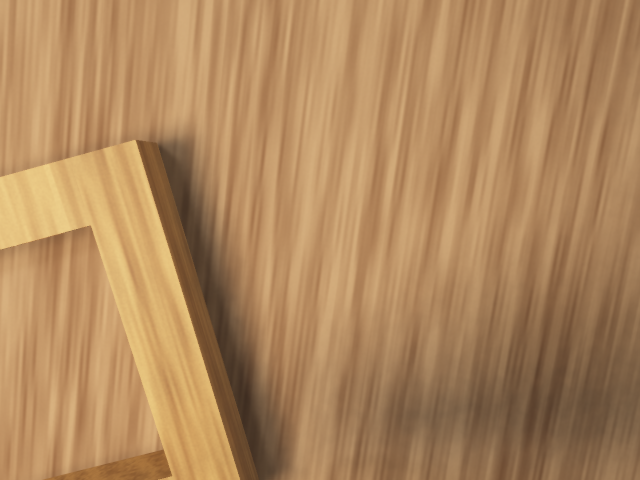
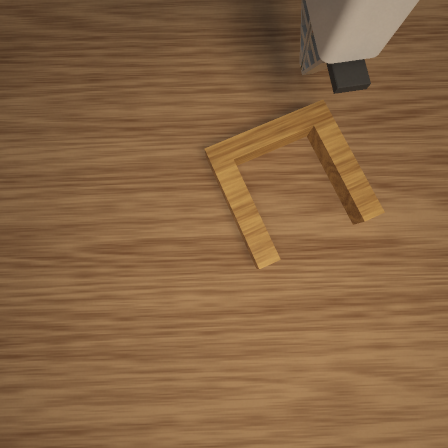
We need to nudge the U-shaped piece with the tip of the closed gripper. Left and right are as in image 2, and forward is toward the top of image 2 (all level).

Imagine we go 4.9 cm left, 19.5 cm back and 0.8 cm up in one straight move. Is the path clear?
Yes
